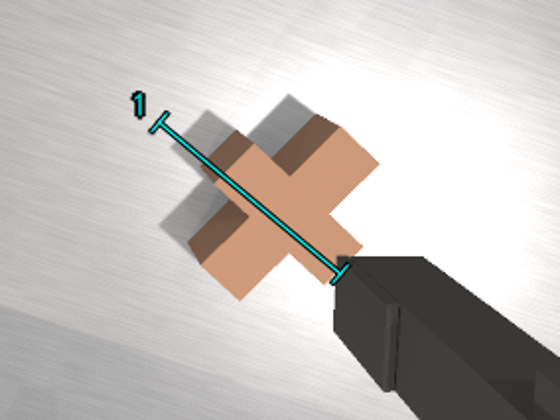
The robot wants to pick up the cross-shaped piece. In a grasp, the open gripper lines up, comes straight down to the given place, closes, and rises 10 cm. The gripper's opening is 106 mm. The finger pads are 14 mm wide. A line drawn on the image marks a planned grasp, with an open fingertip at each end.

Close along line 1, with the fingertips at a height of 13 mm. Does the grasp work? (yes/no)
yes
